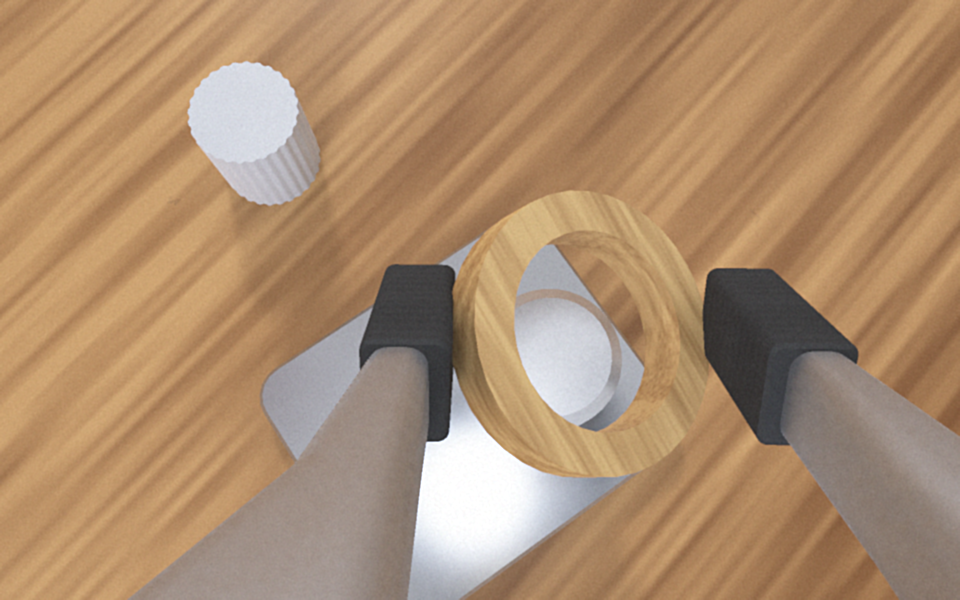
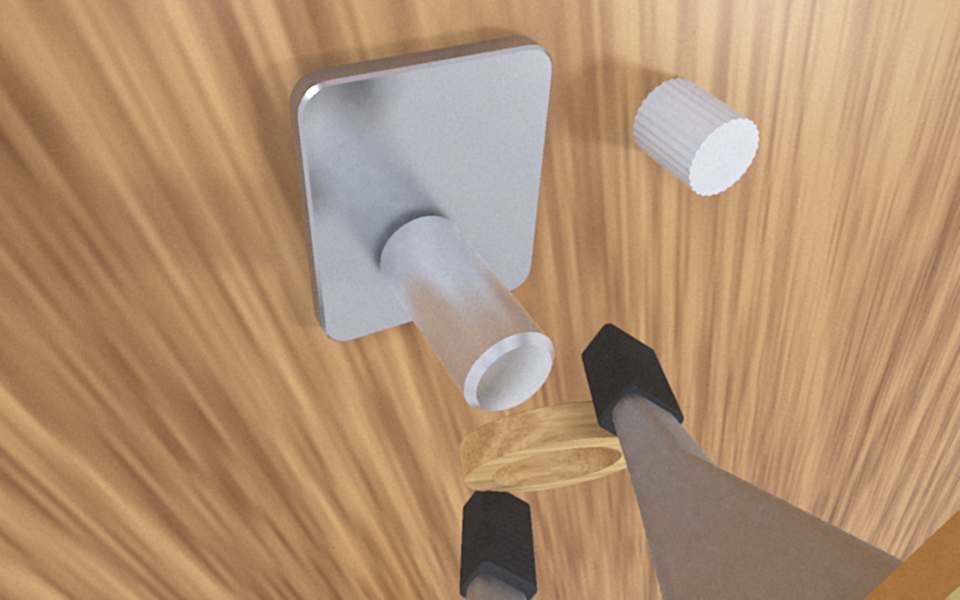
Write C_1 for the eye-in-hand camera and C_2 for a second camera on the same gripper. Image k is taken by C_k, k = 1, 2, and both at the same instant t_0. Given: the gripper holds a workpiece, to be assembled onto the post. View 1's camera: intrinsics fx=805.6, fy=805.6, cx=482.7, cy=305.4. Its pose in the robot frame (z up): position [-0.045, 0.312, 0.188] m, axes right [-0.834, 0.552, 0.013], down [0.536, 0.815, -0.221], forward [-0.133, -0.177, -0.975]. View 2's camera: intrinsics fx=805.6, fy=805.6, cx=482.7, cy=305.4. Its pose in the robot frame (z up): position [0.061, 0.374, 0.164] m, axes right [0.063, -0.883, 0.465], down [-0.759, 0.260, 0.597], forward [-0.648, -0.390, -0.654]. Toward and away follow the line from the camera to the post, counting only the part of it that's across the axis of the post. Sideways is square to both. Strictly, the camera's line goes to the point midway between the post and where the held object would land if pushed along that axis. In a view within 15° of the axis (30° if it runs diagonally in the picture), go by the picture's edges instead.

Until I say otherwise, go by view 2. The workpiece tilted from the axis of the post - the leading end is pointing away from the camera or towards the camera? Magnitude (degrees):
14° towards
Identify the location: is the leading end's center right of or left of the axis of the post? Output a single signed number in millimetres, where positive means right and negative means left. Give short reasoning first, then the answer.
Leading end at (549, 433), post at (514, 378)
Gap along the axis ≈ 16.4 mm
Pushed straight on, it lands at (511, 381)
Its miss has a component of 4.0 px left
Scale that way ≈ 4.48 px/mm
Offset = 4.0 / 4.48 = 0.9 mm
So: -0.9
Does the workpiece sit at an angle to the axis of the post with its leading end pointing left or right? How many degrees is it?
25° right
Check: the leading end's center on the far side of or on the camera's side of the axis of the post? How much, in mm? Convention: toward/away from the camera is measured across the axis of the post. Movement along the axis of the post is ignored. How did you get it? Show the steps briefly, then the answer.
Leading end at (549, 433), post at (514, 378)
Gap along the axis ≈ 16.4 mm
Pushed straight on, it lands at (511, 381)
Its miss has a component of 0.9 px away from the camera
Scale that way ≈ 2.6 px/mm
Offset = 0.9 / 2.6 = 0.3 mm
So: 0.3 mm to the far side
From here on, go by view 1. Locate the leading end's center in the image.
(569, 338)
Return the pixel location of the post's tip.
(551, 356)
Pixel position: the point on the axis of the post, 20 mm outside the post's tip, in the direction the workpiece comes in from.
(566, 332)
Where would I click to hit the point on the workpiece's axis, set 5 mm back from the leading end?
(591, 332)
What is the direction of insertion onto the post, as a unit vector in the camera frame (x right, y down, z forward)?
[-0.01, 0.22, 0.98]
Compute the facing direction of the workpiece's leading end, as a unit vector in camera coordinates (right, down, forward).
[-0.48, 0.19, 0.86]
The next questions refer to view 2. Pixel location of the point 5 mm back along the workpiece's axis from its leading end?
(554, 456)
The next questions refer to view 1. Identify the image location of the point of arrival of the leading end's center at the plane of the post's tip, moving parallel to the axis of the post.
(557, 356)
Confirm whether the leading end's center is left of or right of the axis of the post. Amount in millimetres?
1.0 mm right
